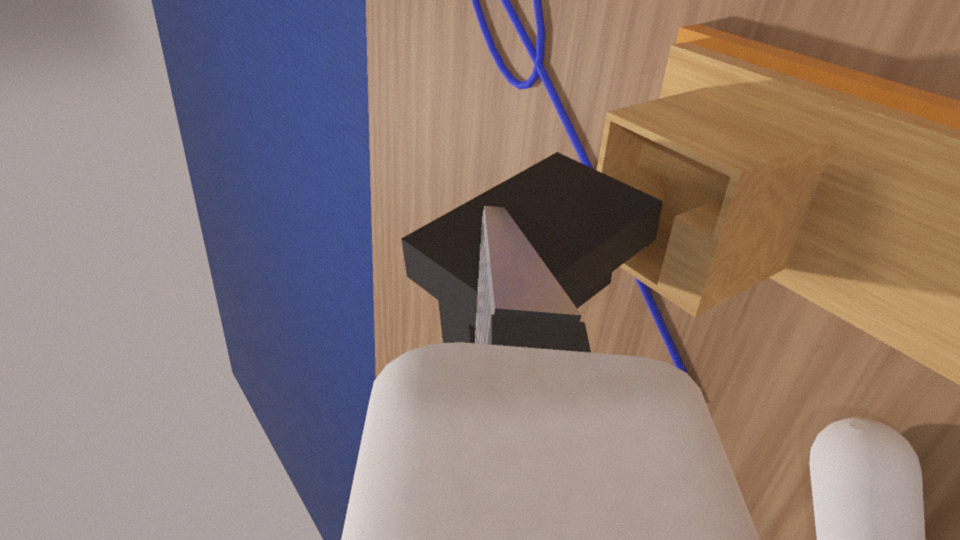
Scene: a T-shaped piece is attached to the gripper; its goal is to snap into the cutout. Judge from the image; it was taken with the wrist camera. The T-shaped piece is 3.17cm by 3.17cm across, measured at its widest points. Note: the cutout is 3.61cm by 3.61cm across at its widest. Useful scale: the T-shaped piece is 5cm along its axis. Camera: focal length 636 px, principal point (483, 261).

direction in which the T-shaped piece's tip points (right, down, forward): [0.73, -0.46, 0.51]
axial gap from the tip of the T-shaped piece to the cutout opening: 9.2 mm
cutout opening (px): (650, 213)
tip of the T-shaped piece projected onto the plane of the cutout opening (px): (626, 218)
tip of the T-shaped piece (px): (601, 227)

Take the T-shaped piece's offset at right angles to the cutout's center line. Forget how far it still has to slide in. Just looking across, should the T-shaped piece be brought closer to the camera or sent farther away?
closer

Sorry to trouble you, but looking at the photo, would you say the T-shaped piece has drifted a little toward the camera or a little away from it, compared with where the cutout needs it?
away
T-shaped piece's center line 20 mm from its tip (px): (548, 264)
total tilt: 10°
